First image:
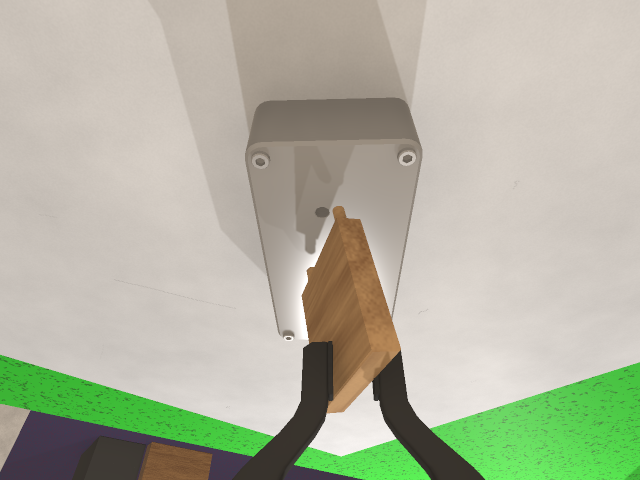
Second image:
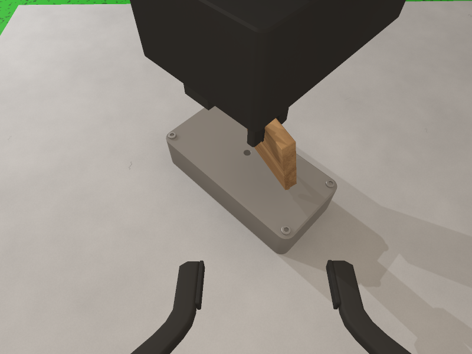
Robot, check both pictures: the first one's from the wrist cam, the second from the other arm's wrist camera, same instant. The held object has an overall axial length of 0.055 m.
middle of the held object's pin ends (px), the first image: [323, 241]
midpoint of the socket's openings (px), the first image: [323, 245]
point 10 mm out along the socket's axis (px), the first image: [323, 264]
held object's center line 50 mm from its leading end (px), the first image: [352, 368]
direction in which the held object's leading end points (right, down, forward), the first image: [-0.16, -0.76, 0.63]
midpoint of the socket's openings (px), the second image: [265, 166]
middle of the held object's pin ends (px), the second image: [272, 168]
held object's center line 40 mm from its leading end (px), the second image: [268, 133]
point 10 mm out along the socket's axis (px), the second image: [266, 157]
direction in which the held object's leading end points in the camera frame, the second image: [0.16, 0.48, 0.86]
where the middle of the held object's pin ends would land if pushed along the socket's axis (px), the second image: [272, 172]
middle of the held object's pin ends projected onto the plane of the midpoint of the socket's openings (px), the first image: [323, 233]
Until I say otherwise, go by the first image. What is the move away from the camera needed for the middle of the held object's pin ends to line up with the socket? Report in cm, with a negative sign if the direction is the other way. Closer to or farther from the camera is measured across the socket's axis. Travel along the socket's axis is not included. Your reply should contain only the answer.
0.67
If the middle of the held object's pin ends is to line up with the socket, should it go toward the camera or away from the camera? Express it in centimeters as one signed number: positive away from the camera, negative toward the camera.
0.67
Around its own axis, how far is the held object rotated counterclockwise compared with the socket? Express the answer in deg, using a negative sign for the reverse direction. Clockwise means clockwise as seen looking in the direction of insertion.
-18
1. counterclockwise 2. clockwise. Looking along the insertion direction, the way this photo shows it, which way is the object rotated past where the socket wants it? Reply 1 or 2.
2
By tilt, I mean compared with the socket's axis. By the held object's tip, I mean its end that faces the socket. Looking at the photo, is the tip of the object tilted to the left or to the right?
To the left.
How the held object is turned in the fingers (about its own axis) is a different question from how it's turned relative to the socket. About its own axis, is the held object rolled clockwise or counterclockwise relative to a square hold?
clockwise
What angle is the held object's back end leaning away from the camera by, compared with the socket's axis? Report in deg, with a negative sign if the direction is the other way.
4
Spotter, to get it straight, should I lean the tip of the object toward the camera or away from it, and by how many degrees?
Away from the camera, 4°
